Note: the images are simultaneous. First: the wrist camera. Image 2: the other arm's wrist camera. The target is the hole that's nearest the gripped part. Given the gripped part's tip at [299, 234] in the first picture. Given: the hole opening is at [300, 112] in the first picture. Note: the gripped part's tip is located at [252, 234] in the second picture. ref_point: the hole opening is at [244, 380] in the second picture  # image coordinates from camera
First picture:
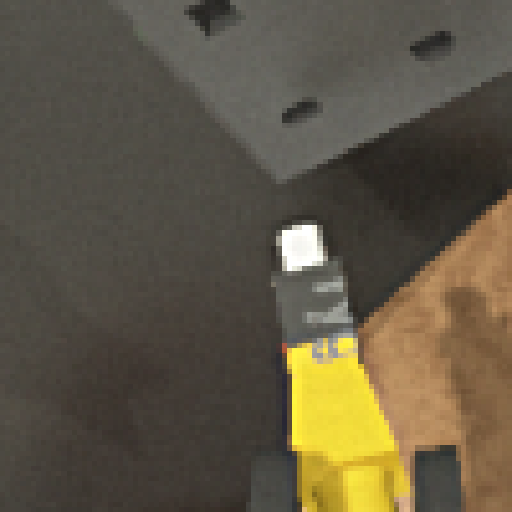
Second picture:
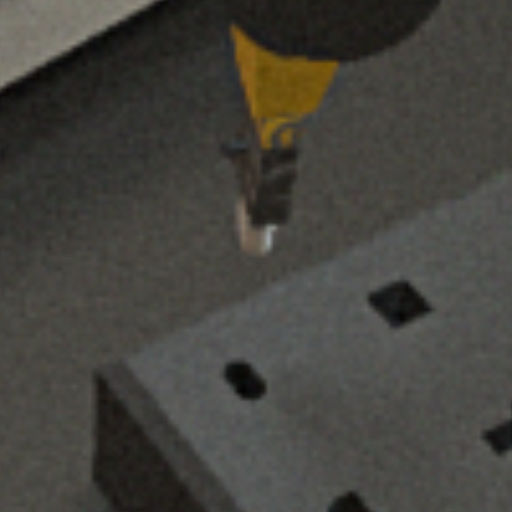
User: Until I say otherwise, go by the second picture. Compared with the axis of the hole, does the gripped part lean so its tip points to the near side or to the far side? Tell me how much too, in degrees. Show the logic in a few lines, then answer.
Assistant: If it were straight, the gripped part would be seen about 42° from end-on
It's seen about 37° from end-on
Its back end leans 42 - 37 = 5° to the near side, so its tip points to the far side
Answer: 5° to the far side
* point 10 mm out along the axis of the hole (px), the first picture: [305, 172]
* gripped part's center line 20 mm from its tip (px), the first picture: [329, 377]
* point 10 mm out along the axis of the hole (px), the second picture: [252, 312]
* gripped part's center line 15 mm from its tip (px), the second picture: [269, 123]
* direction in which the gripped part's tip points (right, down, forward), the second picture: [-0.01, 0.48, 0.88]
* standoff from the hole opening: 19.1 mm
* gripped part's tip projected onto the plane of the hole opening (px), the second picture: [238, 370]
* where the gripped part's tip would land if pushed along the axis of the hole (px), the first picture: [291, 116]
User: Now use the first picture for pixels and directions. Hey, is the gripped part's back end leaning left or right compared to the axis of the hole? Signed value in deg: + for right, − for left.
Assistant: 5
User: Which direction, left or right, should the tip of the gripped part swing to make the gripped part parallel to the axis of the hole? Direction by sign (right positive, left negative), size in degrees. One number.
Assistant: 5
